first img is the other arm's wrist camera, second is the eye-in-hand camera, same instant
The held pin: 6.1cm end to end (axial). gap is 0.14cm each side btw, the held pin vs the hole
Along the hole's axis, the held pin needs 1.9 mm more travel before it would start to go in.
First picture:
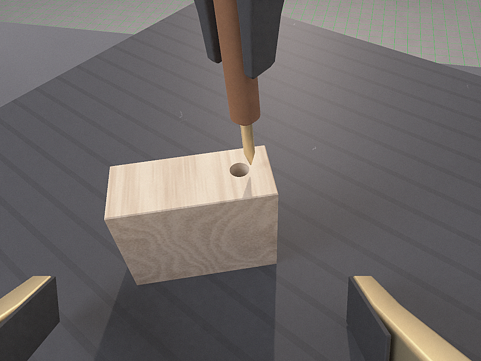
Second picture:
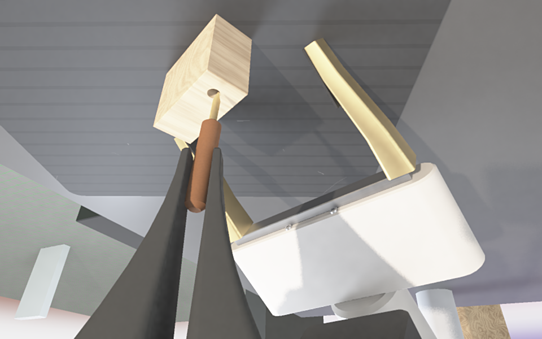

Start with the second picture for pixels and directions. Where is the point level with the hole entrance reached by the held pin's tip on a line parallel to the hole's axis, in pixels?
[218, 89]
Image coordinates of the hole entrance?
[213, 93]
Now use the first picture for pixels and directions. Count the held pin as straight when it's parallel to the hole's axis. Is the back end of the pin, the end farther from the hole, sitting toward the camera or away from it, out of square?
Away from it
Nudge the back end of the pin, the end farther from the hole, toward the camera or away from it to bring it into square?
Toward the camera
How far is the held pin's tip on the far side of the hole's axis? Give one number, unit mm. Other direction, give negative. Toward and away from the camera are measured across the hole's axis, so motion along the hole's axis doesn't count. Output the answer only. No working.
0.1
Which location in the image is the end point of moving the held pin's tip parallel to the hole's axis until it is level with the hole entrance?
[250, 168]
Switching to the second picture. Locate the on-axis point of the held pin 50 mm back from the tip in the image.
[199, 185]
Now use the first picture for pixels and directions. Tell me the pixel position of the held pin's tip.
[250, 164]
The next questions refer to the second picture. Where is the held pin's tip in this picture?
[218, 92]
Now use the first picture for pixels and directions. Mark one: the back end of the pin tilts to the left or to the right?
left
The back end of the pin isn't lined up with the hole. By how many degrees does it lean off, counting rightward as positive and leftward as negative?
-3°
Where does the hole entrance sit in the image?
[239, 169]
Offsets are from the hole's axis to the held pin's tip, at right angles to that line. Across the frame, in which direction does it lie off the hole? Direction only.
right
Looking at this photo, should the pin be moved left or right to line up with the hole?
It should be moved left.
